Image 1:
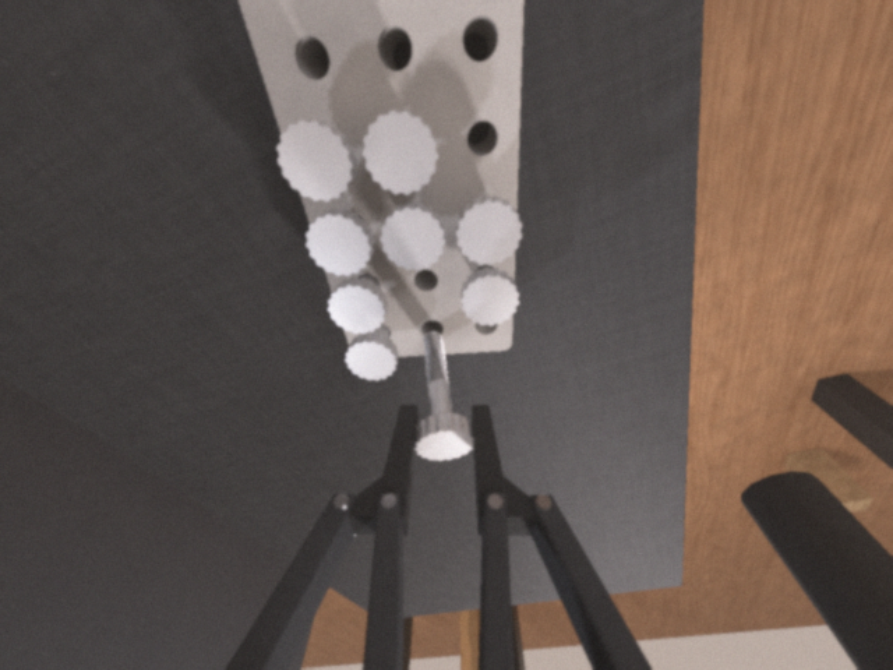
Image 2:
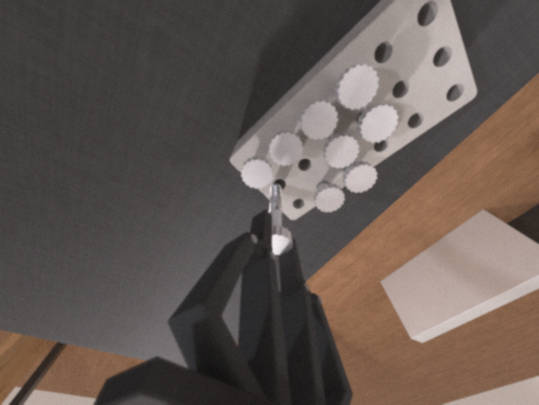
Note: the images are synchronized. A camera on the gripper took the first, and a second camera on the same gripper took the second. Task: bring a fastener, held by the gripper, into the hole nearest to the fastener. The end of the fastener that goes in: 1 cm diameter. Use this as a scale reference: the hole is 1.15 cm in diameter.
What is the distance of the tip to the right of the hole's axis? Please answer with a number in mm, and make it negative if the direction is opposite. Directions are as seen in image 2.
-3.6

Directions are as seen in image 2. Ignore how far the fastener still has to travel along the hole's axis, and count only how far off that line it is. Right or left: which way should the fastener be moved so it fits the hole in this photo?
right

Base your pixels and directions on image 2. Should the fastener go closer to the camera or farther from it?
Closer

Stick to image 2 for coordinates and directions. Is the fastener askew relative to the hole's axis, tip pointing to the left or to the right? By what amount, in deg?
right, 4°

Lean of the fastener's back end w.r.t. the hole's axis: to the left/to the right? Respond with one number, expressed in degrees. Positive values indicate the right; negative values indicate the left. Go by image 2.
-4

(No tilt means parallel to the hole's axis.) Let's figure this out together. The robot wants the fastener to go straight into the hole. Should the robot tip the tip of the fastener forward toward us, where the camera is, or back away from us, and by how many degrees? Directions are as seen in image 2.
Back away from us, 11 degrees.
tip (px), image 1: x=432, y=337
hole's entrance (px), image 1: x=432, y=329
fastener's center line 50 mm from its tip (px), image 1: x=442, y=420
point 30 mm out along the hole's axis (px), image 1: x=429, y=366
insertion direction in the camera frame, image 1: [0.01, -0.58, 0.81]
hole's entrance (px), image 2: x=279, y=184
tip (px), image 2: x=275, y=188
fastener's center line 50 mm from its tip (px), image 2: x=275, y=231
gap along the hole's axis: 1.9 mm
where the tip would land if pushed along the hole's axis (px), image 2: x=275, y=187
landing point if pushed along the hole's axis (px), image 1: x=432, y=335
